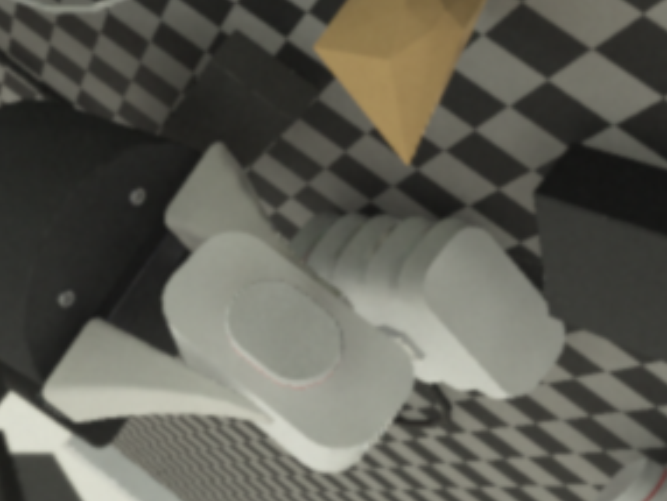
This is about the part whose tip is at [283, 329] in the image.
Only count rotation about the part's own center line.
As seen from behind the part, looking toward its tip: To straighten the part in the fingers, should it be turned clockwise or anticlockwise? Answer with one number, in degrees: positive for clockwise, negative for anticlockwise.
8
